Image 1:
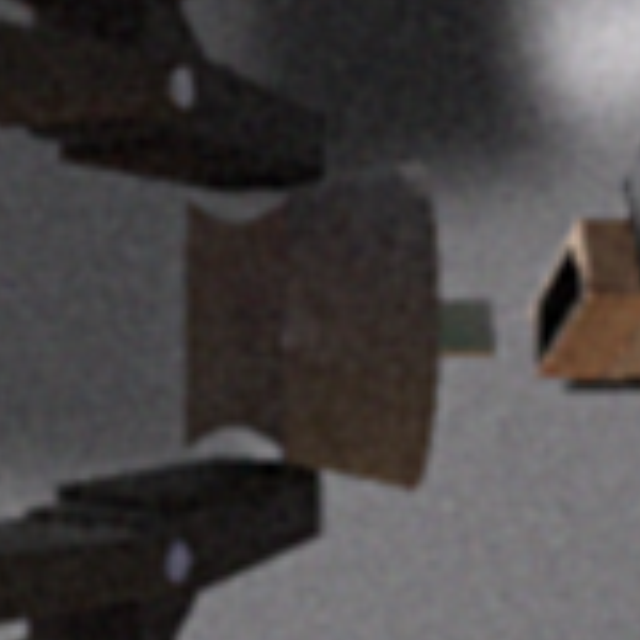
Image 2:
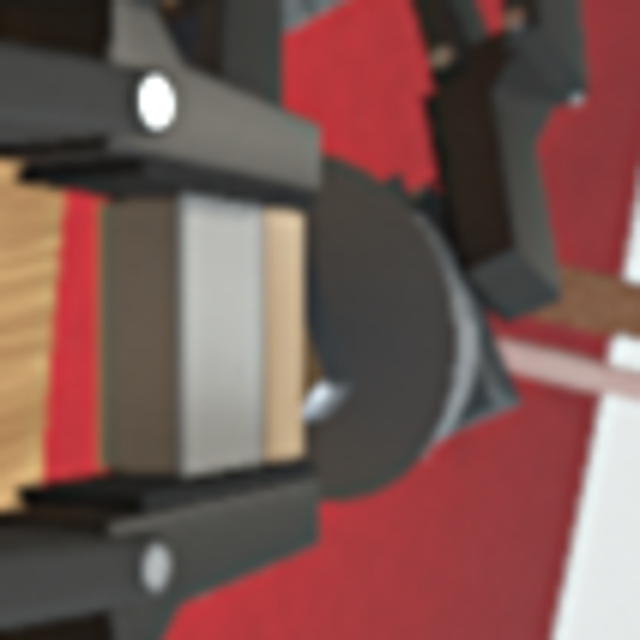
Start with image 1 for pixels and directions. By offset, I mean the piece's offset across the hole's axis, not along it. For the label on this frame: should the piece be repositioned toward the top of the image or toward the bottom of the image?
Top
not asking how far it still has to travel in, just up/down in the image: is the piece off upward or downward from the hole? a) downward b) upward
a
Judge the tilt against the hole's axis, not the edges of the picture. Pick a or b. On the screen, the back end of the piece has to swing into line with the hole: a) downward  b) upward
a
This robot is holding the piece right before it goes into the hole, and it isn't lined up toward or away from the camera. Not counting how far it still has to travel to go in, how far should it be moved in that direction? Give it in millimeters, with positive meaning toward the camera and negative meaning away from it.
-3 mm
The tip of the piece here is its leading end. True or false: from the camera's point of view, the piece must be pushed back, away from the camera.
True
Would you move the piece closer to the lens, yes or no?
No
